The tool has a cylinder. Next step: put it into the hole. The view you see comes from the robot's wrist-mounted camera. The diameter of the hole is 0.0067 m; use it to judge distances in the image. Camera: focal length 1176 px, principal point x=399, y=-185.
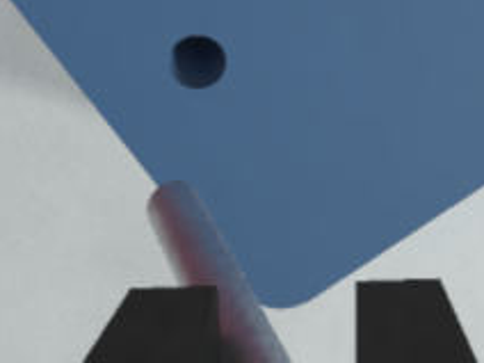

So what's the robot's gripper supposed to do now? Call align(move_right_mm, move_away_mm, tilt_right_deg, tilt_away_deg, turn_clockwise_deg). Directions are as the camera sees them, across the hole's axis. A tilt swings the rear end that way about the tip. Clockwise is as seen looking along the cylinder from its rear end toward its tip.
align(-0.6, -2.6, -18, 6, 0)

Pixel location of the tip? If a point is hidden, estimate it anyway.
x=171, y=203

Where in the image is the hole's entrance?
x=197, y=62

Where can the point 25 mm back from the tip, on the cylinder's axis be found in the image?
x=246, y=351

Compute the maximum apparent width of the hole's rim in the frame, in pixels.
58 px

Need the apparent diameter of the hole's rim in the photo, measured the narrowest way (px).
54 px

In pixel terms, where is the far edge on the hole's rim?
x=191, y=88

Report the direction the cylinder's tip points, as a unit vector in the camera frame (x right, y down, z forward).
[-0.40, -0.14, 0.91]

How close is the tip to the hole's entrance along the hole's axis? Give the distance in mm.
28.3 mm

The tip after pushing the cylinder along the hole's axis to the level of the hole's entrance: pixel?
x=198, y=83
